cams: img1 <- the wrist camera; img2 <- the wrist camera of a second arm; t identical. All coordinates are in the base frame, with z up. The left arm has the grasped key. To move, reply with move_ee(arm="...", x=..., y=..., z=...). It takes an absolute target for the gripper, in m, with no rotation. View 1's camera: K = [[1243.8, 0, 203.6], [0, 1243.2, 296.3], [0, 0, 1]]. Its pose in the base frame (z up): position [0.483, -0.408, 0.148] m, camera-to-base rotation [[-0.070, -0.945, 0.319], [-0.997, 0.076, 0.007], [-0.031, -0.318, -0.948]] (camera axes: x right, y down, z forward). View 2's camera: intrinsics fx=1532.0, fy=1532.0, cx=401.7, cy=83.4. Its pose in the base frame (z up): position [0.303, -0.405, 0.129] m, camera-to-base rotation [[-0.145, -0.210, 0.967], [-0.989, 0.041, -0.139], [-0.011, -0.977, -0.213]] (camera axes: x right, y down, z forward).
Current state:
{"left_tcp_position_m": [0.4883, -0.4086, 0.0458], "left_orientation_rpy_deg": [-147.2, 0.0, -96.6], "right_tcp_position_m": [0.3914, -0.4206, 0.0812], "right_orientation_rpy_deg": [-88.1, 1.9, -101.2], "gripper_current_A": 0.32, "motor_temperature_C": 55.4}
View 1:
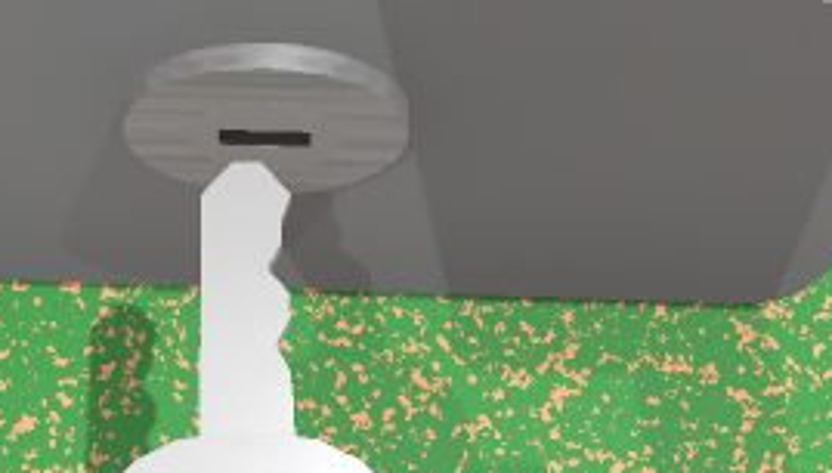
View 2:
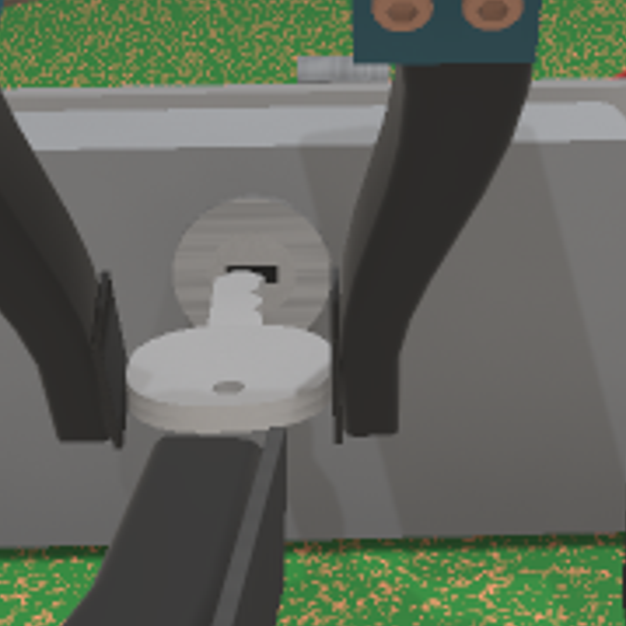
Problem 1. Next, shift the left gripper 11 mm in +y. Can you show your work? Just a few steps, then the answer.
Now at [0.4883, -0.4086, 0.0458]
Move by [0.0000, 0.0110, 0.0000]
x: 0.4883 + 0.0000 = 0.4883
y: -0.4086 + 0.0110 = -0.3976
z: 0.0458 + 0.0000 = 0.0458
=> move_ee(arm="left", x=0.4883, y=-0.3976, z=0.0458)
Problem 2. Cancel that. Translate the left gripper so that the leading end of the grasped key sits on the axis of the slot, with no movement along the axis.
move_ee(arm="left", x=0.4881, y=-0.4101, z=0.0455)
